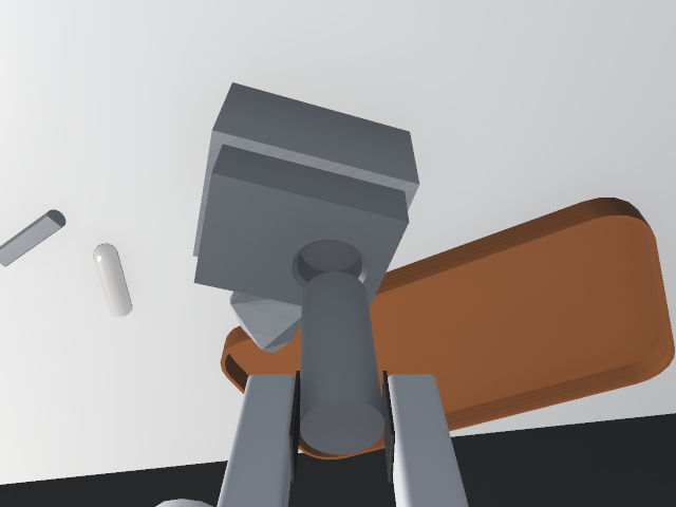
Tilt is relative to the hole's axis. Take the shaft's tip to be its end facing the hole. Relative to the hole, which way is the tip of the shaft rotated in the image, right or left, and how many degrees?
Left, 3 degrees
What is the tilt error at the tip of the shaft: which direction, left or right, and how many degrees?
Left, 3°
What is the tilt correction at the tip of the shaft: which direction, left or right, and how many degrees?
Right, 3°
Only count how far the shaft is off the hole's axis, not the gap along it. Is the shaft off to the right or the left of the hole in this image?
The right
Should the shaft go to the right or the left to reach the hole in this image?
The left
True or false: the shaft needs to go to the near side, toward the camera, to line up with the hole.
True
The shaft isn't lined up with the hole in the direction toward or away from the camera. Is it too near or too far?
Too far
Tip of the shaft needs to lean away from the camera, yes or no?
No
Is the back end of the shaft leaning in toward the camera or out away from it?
toward
